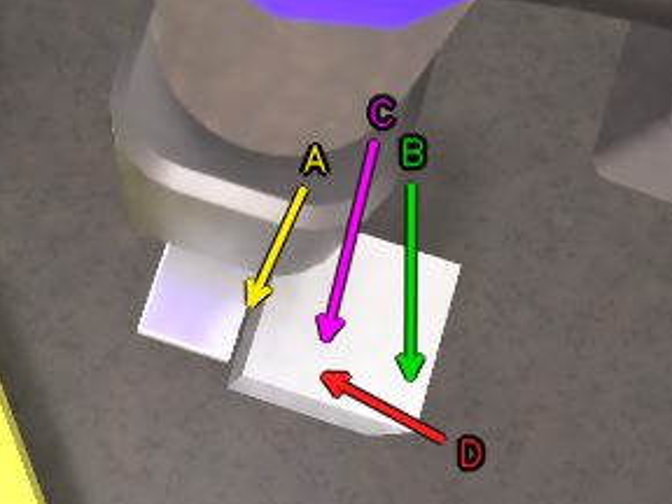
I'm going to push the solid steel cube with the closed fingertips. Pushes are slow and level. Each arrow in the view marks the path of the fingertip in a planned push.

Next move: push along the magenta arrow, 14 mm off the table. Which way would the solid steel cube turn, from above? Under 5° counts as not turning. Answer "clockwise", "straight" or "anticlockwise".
straight
